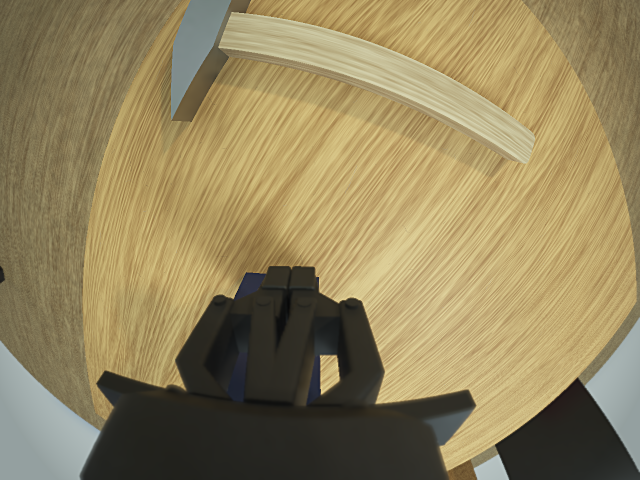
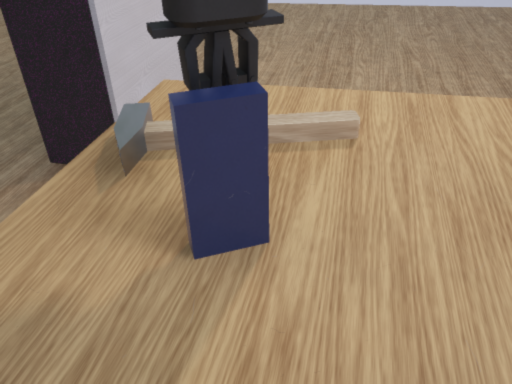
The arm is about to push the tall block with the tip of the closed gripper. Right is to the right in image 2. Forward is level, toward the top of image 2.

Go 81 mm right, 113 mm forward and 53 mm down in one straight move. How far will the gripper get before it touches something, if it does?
All the way
